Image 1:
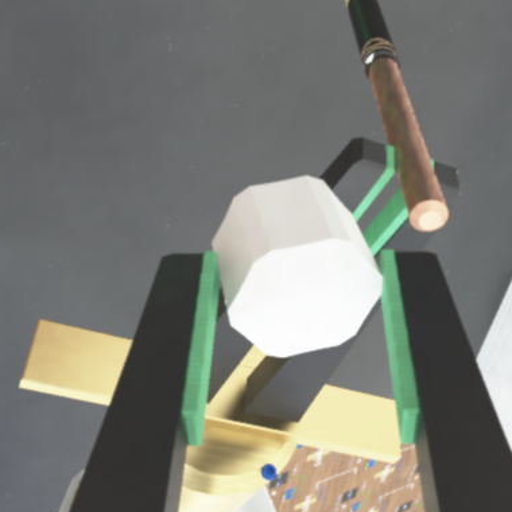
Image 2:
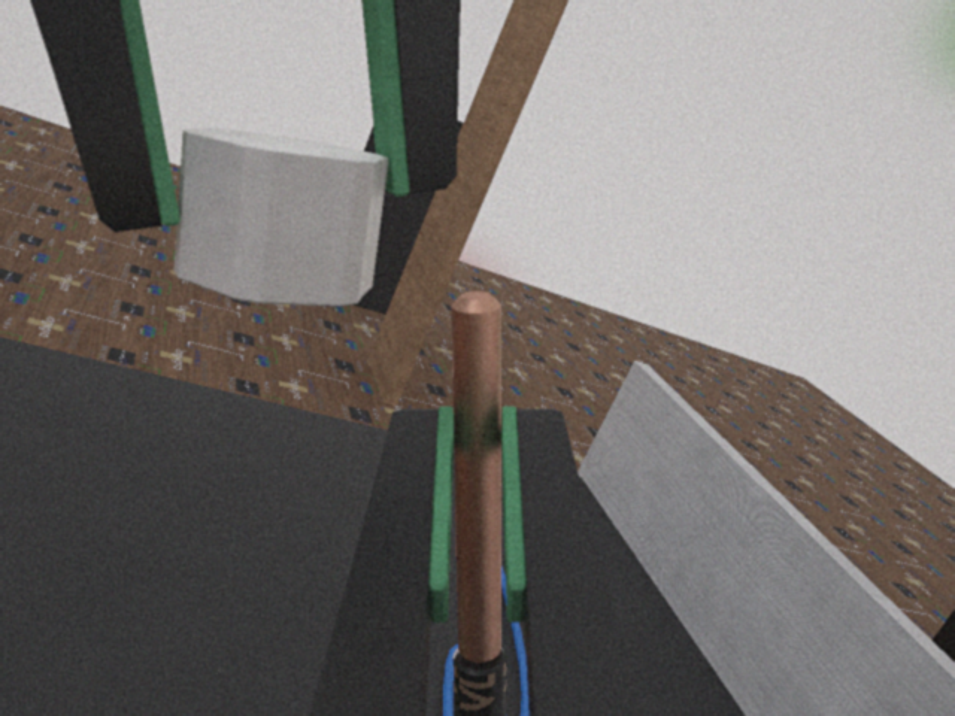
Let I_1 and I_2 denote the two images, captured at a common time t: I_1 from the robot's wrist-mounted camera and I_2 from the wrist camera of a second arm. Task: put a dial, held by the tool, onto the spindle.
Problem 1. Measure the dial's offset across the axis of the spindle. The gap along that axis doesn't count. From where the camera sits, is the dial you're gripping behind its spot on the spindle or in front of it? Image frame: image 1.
In front

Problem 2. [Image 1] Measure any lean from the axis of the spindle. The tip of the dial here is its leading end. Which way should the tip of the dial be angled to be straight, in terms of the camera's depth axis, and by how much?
Away from the camera, 2°

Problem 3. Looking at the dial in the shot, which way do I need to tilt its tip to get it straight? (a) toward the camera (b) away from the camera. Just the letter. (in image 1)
b

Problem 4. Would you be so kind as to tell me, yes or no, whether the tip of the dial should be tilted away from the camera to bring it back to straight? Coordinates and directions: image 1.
Yes

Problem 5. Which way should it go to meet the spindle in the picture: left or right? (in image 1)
Right

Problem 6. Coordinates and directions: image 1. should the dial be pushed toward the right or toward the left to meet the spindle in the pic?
toward the right

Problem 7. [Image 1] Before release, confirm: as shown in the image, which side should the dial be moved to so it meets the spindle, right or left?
Right

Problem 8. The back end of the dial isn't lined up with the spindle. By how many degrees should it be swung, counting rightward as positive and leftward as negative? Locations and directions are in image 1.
-10°
